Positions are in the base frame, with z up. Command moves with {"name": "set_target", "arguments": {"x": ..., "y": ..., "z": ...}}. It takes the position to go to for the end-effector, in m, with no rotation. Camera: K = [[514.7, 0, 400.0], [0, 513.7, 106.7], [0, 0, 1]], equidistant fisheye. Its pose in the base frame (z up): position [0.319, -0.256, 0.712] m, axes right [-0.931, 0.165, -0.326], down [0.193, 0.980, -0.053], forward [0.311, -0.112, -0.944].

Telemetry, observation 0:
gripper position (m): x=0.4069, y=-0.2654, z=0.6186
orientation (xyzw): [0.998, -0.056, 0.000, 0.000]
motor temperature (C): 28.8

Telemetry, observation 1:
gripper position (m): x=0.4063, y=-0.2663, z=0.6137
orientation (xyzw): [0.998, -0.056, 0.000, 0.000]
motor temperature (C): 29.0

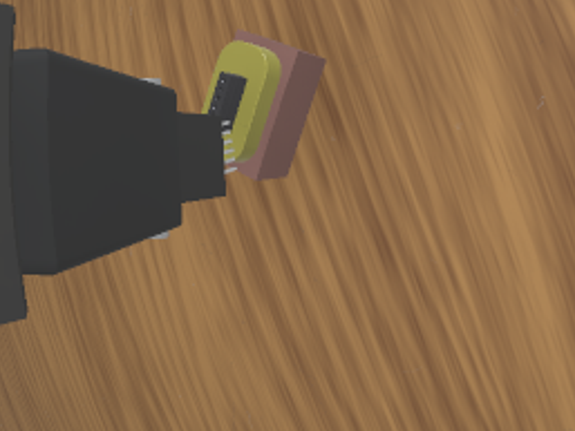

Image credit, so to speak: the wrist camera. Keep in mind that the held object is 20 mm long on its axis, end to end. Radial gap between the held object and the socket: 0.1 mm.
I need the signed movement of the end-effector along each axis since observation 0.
x=-0.0006, y=-0.0009, z=-0.0049
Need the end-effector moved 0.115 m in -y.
{"name": "set_target", "arguments": {"x": 0.4063, "y": -0.3813, "z": 0.6137}}
